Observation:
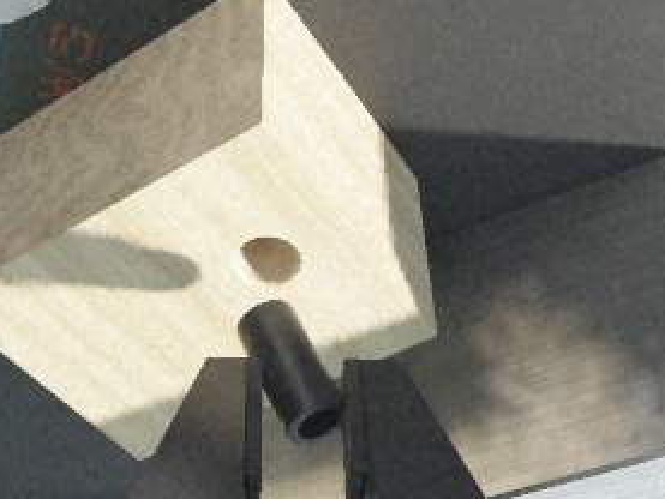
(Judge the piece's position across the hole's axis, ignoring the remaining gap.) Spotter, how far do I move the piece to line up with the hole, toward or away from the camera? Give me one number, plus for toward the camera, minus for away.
+2.6 mm

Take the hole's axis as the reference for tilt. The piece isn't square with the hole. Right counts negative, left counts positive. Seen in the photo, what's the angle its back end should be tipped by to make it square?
21°

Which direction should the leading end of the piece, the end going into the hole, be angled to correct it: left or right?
right
